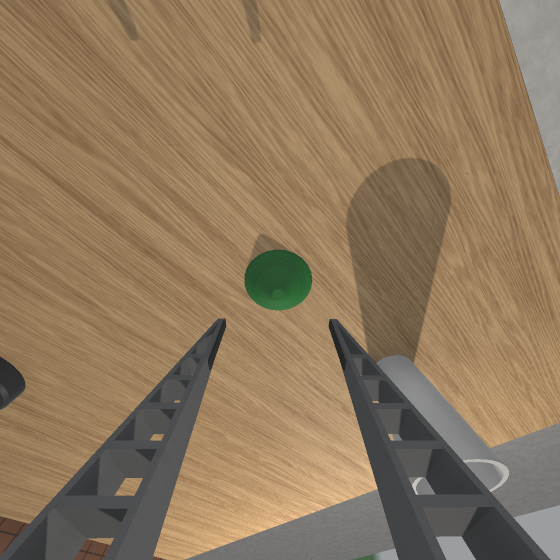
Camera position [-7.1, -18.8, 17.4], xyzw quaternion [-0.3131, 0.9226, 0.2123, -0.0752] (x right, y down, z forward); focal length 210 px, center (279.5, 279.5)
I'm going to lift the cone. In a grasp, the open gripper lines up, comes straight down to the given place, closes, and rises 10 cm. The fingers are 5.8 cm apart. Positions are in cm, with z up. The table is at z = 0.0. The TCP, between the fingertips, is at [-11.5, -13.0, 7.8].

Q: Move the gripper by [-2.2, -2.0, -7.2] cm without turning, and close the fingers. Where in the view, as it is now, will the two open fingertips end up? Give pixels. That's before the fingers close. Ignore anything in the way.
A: [279, 268] and [345, 268]

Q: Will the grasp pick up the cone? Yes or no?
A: No
